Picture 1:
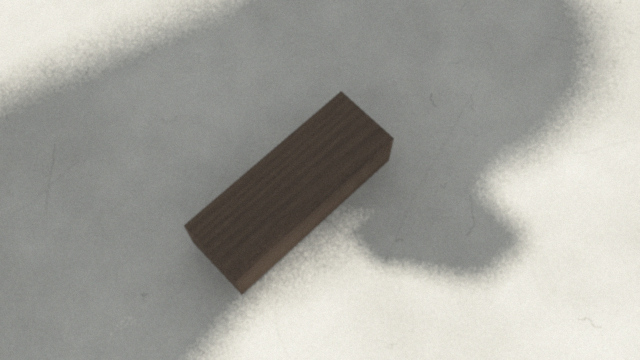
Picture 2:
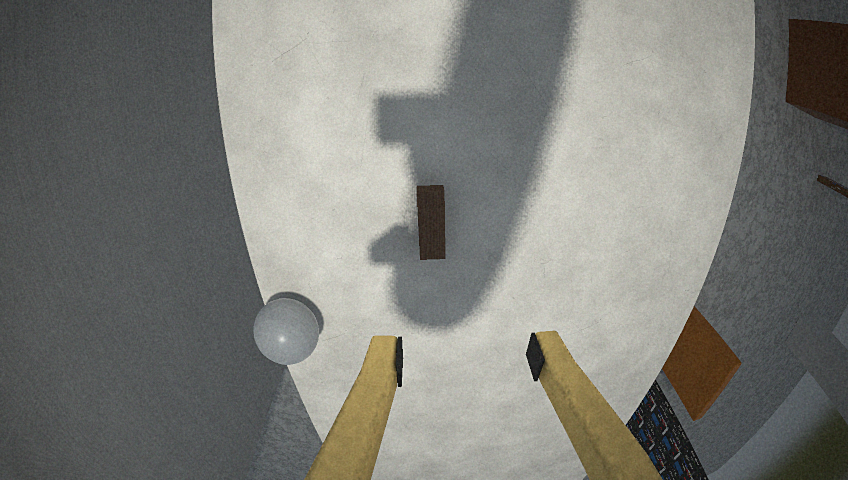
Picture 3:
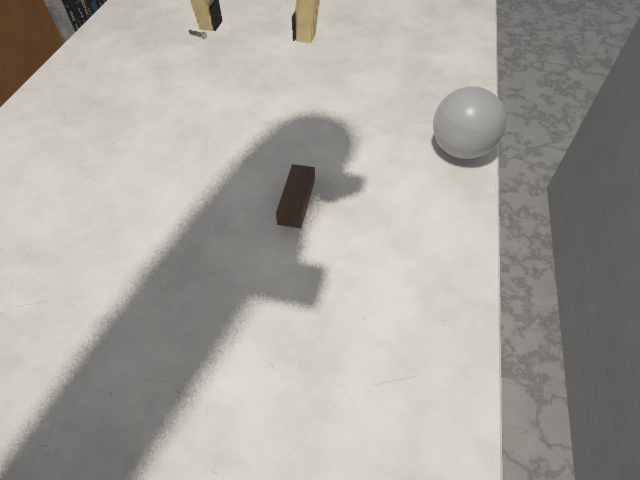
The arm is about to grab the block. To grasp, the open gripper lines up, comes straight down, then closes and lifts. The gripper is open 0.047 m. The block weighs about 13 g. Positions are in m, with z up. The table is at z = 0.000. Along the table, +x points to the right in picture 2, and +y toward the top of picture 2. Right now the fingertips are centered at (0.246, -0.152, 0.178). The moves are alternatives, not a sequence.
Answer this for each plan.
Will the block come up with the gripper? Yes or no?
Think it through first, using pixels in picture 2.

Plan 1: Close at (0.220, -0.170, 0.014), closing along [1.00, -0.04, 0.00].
Open fingertips: (381, 213) and (438, 215)
Their height above the table: 0.014 m
Way in: a finger hits the block at (439, 209).
Answer: No

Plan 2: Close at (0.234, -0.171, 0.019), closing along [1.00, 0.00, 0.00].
Open fingertips: (398, 218) and (456, 218)
Their height above the table: 0.019 m
Way in: clear.
Between the pads: nothing. They close 0.003 m short of it.
Answer: No

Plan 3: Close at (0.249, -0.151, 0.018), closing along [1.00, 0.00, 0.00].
Open fingertips: (416, 194) and (477, 194)
Their height above the table: 0.018 m
Way in: clear.
Between the pads: nothing. They close 0.002 m short of it.
Answer: No
